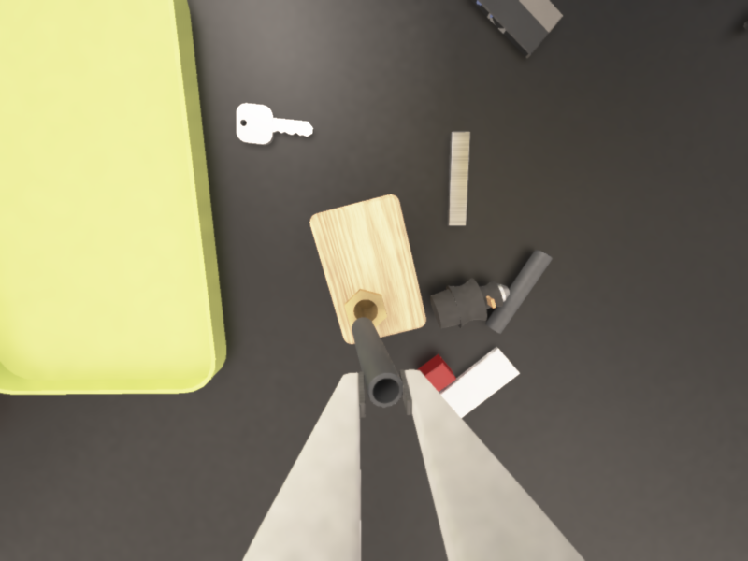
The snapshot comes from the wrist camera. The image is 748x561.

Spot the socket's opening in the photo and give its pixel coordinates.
(365, 311)
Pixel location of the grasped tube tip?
(362, 328)
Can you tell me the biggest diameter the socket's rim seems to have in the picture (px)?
24
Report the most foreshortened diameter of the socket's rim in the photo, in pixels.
23
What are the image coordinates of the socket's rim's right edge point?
(377, 311)
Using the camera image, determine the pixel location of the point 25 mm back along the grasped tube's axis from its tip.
(370, 348)
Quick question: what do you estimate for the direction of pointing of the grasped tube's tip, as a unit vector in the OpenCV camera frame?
[-0.16, -0.17, 0.97]
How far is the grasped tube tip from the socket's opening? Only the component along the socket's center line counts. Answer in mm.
7.8 mm
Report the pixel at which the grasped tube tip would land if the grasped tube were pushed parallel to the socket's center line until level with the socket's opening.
(363, 322)
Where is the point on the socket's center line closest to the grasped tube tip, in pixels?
(365, 316)
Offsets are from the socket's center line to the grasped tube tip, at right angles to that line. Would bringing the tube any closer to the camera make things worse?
No
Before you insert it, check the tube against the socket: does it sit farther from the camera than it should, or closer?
Farther
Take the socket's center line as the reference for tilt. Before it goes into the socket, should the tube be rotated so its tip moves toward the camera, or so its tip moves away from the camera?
It should be rotated so its tip moves toward the camera.
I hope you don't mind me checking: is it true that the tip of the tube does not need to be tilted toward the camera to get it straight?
No
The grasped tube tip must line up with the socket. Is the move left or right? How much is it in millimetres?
1.1 mm right
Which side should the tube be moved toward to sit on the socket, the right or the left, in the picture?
right
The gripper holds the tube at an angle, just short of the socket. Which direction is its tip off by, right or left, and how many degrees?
Left, 8.1 degrees
